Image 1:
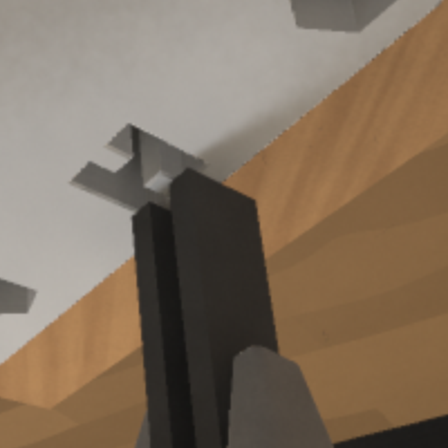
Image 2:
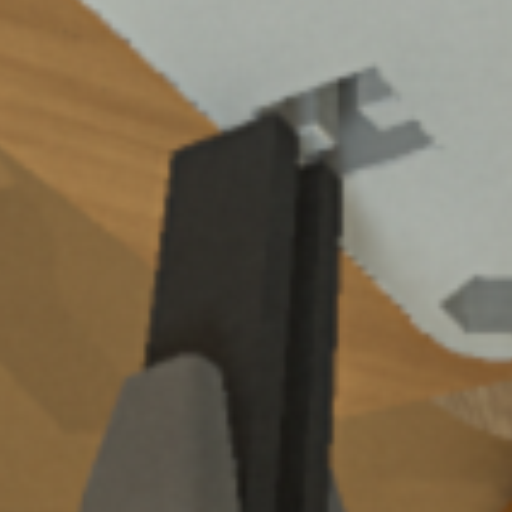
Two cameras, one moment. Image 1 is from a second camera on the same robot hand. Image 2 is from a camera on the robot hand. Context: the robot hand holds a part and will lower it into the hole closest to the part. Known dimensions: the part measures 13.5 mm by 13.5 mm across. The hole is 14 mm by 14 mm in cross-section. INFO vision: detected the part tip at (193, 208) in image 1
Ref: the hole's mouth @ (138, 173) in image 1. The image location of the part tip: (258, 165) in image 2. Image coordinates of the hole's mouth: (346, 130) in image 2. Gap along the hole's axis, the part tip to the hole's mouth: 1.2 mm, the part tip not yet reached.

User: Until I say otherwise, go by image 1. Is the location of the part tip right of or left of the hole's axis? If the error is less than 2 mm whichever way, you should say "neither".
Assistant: right

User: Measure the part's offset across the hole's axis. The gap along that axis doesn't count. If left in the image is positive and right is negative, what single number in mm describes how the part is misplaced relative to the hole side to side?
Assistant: -8 mm

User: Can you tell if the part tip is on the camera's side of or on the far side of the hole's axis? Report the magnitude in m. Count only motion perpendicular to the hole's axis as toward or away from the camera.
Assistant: far side, 0.008 m

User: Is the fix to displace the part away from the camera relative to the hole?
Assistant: No

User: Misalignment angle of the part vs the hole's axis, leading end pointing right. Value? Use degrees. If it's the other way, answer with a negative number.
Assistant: 0

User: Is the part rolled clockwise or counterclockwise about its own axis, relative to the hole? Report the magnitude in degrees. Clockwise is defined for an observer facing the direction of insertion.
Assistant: 0 deg
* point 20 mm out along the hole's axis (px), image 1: (149, 292)
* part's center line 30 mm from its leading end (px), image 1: (214, 385)
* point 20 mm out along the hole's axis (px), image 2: (340, 289)
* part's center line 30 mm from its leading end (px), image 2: (237, 412)
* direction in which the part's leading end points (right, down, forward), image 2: [0.10, -0.91, 0.39]
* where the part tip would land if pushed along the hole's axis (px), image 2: (259, 157)
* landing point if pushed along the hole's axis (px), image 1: (192, 202)
